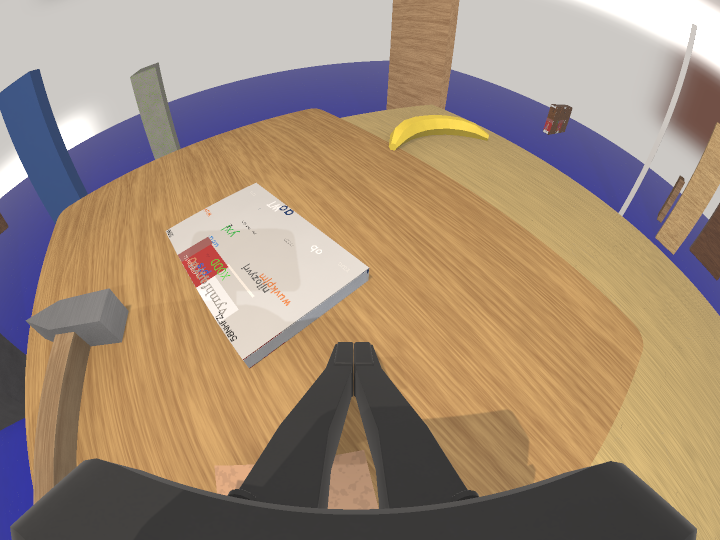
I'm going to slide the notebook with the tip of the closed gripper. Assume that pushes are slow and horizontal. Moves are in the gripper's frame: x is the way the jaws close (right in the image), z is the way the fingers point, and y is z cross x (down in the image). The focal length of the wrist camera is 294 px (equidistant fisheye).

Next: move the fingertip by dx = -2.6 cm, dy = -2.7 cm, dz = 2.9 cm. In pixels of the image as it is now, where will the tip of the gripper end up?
(309, 294)

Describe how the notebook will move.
It slides along with almost no turn.

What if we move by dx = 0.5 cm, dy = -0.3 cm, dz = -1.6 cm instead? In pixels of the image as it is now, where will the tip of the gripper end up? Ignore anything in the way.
(364, 364)

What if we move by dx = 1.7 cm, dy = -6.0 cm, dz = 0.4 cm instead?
(388, 238)
